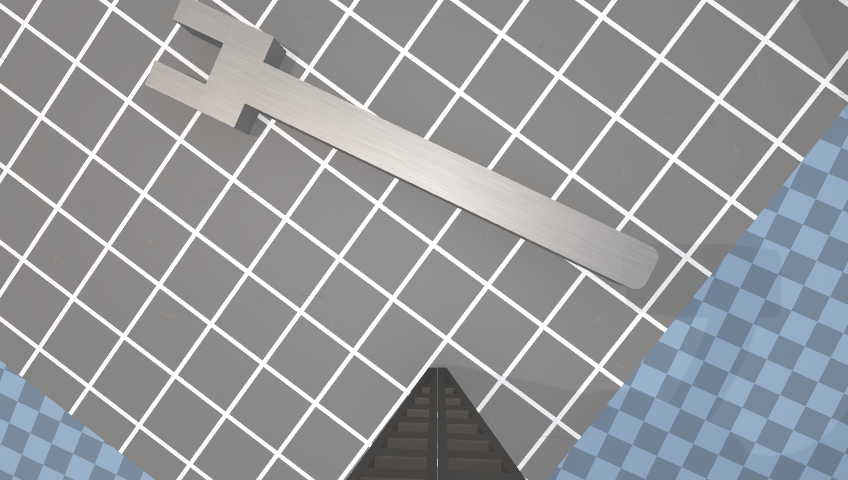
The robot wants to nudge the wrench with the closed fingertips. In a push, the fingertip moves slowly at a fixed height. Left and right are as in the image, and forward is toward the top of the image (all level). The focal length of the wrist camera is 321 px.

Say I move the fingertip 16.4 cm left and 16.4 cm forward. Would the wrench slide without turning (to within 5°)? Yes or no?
Yes

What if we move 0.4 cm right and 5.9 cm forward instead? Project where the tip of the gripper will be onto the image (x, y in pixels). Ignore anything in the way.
(447, 253)
